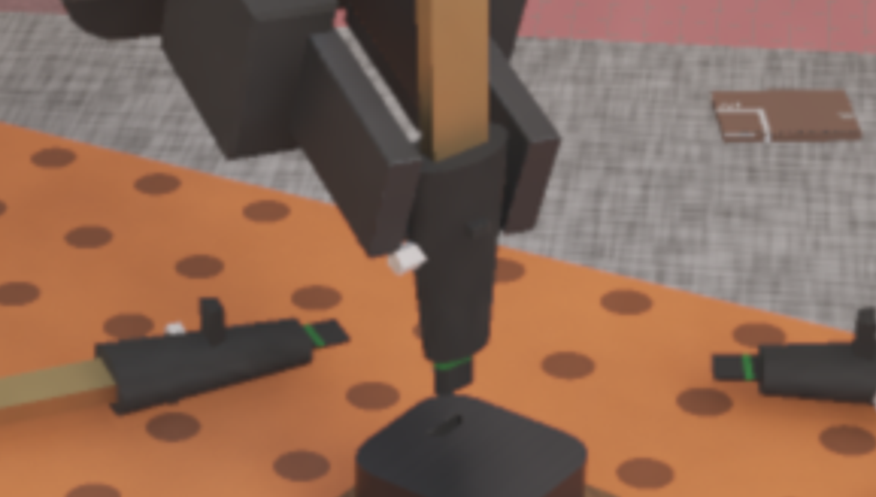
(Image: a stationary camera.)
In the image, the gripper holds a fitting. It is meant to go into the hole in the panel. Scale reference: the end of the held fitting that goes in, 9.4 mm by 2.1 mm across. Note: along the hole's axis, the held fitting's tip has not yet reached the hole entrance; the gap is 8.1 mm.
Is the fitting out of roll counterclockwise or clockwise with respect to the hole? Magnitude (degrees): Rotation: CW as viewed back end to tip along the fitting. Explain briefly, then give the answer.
Across its tip, its midline runs from x=436, y=396 to x=477, y=378
Matched to the hole, that would run from x=442, y=400 to x=471, y=375
So it's rolled about 19° clockwise
Answer: clockwise, 19 degrees

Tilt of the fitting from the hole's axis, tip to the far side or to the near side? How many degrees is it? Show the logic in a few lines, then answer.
Tip at x=456, y=387
50 mm back along its center line: x=454, y=149
If it were straight, that would be at x=468, y=138
The difference has a component of 10.5 px to the near side
At about 2.62 px/mm, that's 10.5 / 2.62 = 4.0 mm
Its back end leans asin(4.0 / 50) = 5° that way, so its tip points to the far side
Answer: far side, 5 degrees

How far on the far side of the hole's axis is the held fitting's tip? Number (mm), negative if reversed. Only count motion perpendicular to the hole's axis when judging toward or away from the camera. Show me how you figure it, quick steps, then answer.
Tip at x=456, y=387, hole at x=448, y=425
Gap along the axis ≈ 8.1 mm
Pushed straight in, it lands at x=455, y=425
Its miss has a component of 1.1 px to the far side
Scale that way ≈ 2.89 px/mm
Offset = 1.1 / 2.89 = 0.4 mm
Answer: 0.4

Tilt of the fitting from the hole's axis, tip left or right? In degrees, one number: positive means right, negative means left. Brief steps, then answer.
Tip at x=456, y=387
50 mm back along its center line: x=454, y=149
If it were straight, that would be at x=468, y=138
The difference has a component of 13.8 px left
At about 5.89 px/mm, that's 13.8 / 5.89 = 2.3 mm
Its back end leans asin(2.3 / 50) = 3° that way, so its tip points right
Answer: 3

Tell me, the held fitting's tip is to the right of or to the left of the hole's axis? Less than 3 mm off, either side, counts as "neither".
neither
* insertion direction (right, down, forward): [0.05, 0.79, 0.61]
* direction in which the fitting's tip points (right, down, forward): [0.11, 0.74, 0.66]
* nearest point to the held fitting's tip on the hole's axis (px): x=449, y=388
